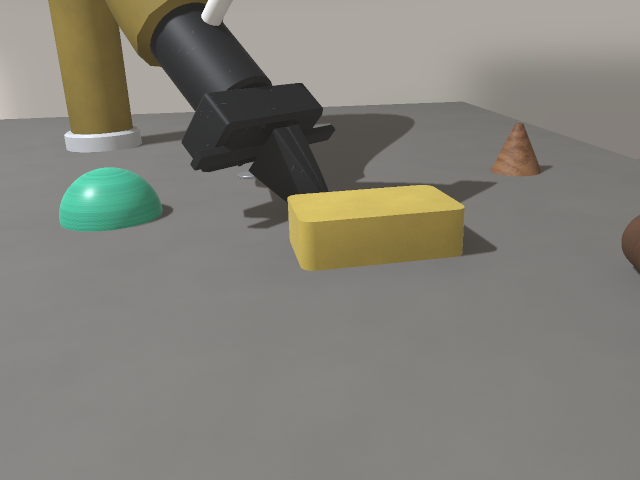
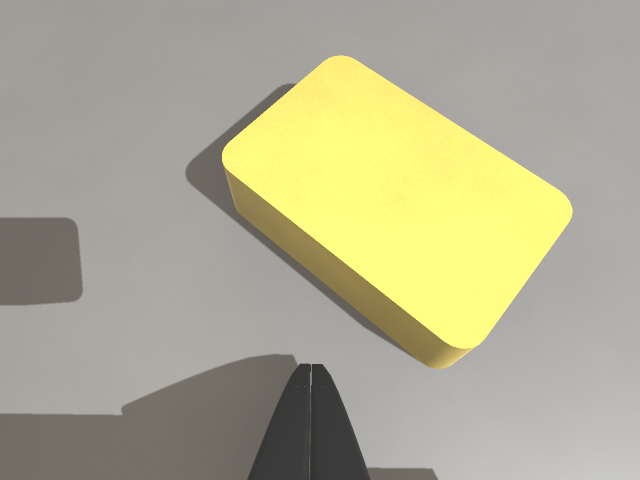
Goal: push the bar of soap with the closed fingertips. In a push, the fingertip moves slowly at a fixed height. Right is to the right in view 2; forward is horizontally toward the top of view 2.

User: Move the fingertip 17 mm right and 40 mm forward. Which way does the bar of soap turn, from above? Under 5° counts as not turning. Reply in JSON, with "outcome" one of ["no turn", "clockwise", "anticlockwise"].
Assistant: {"outcome": "no turn"}

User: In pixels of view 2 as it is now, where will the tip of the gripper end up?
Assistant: [364, 256]

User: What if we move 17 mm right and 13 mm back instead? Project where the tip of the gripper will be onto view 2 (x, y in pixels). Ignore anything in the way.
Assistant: [374, 436]
